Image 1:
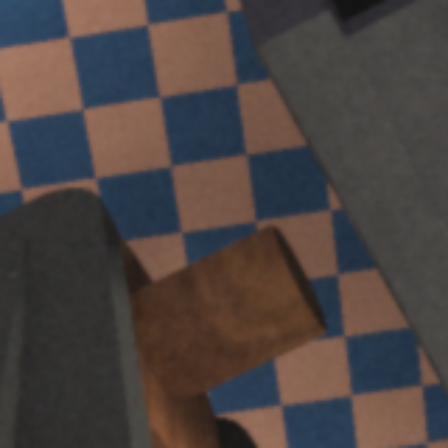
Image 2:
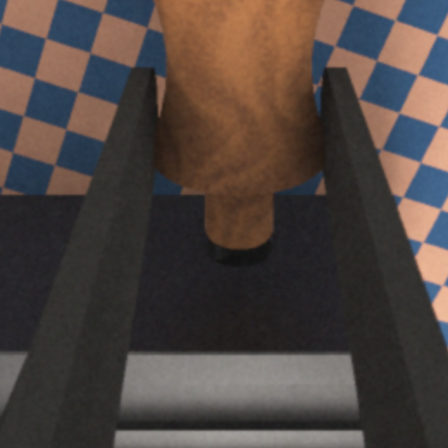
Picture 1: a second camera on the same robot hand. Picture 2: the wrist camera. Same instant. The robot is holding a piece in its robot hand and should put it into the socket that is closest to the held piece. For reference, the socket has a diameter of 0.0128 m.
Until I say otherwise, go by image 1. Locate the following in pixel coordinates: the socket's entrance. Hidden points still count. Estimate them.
[366, 203]
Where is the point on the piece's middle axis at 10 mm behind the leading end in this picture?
[210, 321]
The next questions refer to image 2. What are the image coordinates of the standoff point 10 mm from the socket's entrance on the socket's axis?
[239, 201]
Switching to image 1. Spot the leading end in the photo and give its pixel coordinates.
[300, 277]
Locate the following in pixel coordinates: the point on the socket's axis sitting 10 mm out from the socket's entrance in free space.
[278, 246]
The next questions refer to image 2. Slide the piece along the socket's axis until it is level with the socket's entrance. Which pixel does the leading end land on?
[239, 271]
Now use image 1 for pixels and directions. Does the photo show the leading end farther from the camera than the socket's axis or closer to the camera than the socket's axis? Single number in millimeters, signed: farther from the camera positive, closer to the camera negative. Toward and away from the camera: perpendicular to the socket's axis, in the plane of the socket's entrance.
-6.7
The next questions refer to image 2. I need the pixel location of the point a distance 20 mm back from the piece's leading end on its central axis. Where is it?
[239, 130]
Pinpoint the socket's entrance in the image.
[239, 247]
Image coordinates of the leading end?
[239, 231]
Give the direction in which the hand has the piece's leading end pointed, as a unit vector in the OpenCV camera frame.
[0.00, 0.90, 0.43]
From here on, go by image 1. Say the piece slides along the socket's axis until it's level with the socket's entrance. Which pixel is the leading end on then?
[380, 239]
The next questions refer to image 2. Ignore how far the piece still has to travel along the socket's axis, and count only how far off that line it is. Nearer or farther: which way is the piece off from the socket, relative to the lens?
Nearer
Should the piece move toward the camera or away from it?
away
